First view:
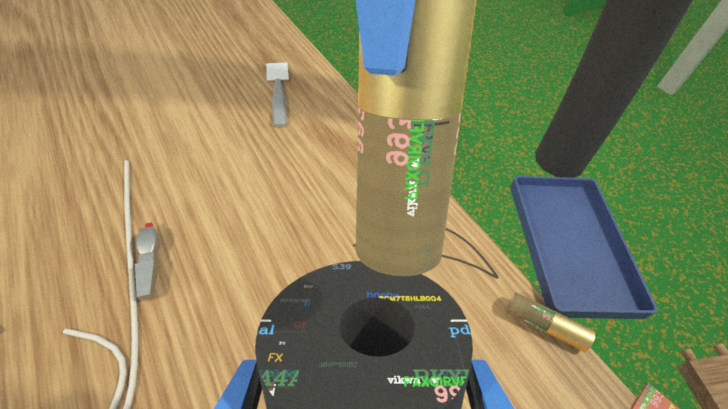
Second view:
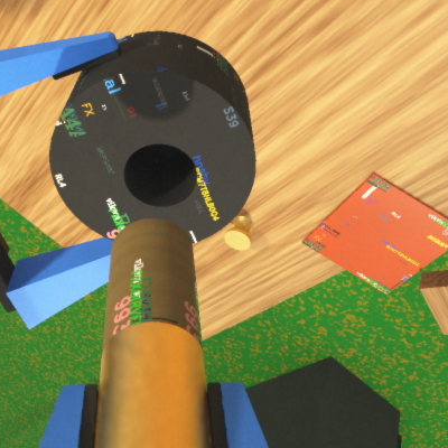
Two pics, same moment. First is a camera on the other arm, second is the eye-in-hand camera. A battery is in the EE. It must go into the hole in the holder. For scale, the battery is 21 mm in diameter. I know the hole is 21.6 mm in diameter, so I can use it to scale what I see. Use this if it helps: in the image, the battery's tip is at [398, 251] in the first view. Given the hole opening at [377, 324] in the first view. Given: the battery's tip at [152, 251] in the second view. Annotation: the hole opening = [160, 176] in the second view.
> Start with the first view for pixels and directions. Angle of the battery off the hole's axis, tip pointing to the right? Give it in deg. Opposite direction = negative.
-1
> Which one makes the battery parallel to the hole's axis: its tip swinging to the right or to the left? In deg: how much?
Right, 1 degree
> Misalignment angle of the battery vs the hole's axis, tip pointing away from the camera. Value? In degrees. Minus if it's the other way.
-5
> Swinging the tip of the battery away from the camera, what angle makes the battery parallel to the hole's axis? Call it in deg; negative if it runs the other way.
5
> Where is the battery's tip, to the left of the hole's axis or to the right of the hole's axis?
Right
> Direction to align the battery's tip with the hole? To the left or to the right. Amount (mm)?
Left, 4.8 mm
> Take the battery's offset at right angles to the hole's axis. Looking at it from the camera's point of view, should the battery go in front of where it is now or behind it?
behind
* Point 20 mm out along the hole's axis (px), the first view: [378, 271]
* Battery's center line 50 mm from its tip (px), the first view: [415, 28]
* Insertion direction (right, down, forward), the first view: [0.00, 0.86, 0.52]
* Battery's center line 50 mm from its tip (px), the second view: [153, 422]
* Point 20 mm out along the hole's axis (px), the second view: [155, 216]
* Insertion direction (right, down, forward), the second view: [0.05, -0.46, 0.89]
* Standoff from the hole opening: 28.1 mm
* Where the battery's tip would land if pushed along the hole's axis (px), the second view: [159, 190]
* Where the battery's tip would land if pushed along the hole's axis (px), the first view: [393, 330]
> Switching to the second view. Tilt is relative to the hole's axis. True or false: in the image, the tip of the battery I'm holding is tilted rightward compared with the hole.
False
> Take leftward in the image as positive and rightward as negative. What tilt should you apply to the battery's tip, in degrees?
-5°
